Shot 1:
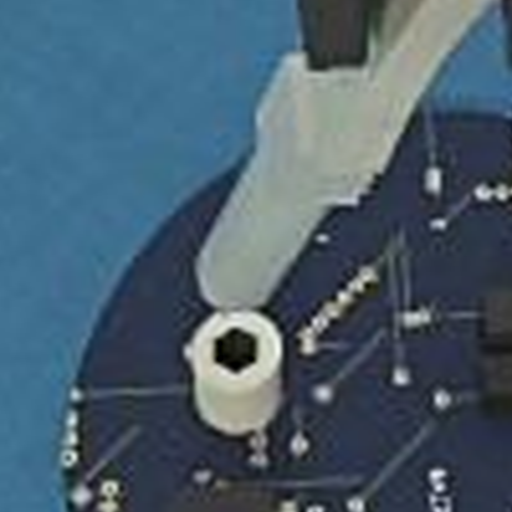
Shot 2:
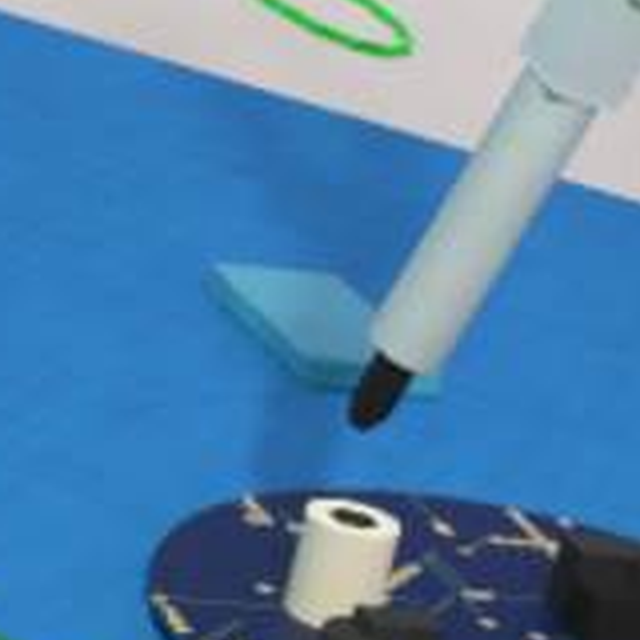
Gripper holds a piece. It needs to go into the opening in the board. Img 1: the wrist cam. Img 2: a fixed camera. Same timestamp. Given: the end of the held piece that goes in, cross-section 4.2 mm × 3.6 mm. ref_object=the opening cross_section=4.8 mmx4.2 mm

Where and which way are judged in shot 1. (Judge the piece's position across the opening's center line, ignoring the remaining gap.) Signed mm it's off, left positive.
1 mm
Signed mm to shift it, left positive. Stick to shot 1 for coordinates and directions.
-1 mm
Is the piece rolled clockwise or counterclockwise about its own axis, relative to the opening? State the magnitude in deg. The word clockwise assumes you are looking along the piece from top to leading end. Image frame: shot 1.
Can't tell exactly from this view: somewhere between 3° clockwise and 29° counterclockwise. A closer look or another angle would help.
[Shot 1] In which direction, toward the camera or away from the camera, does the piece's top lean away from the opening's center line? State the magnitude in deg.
toward, 12°
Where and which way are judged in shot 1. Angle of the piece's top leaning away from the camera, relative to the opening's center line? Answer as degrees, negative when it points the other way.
-12
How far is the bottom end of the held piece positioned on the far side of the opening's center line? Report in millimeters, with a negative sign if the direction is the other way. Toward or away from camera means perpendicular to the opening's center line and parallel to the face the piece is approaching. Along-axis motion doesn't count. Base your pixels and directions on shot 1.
+1
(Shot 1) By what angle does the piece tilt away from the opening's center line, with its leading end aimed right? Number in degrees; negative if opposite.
-12
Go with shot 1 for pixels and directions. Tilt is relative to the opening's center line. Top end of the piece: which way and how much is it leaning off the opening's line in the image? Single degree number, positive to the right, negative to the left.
12°
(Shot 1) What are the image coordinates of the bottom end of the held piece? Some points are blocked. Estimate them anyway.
(218, 301)
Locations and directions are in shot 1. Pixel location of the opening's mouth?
(236, 349)
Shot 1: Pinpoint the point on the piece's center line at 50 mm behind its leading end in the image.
(342, 97)
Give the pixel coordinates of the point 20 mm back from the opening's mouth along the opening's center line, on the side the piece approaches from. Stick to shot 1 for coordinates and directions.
(229, 249)
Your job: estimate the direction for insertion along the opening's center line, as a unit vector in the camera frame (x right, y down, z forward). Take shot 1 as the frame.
[-0.06, 0.62, 0.78]
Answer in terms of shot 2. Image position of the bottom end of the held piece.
(357, 426)
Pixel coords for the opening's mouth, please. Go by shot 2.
(353, 518)
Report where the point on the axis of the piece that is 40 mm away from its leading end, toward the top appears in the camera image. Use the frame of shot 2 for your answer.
(576, 64)
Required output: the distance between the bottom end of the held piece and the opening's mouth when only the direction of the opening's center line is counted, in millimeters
9 mm
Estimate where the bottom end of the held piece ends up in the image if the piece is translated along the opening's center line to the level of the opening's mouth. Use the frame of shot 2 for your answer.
(336, 513)
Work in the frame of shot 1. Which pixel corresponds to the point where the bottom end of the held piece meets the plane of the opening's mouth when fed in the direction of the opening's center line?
(221, 343)
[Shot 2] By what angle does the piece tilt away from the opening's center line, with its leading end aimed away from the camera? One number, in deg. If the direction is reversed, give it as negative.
+4
